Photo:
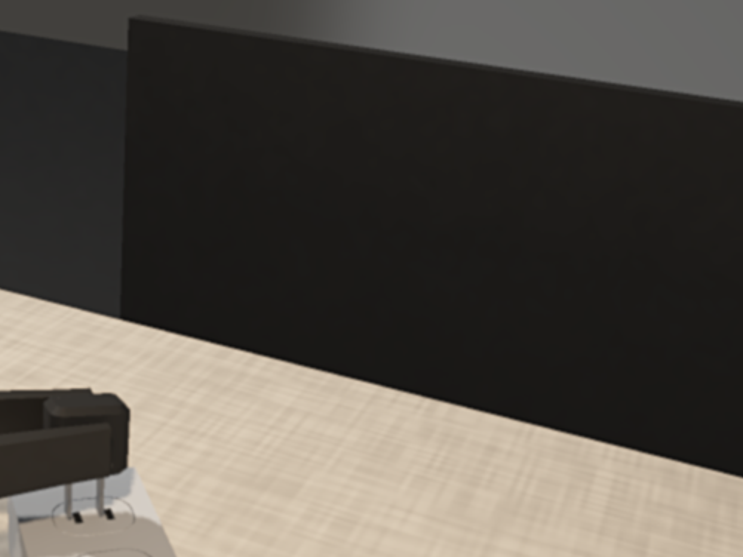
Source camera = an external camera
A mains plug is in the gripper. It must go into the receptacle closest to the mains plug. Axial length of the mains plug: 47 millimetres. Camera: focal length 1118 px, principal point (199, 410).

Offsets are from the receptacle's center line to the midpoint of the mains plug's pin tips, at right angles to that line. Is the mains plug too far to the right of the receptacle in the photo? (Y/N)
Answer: N
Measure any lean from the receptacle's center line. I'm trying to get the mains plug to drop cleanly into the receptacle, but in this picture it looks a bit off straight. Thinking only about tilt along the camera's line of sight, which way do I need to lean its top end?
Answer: Toward the camera
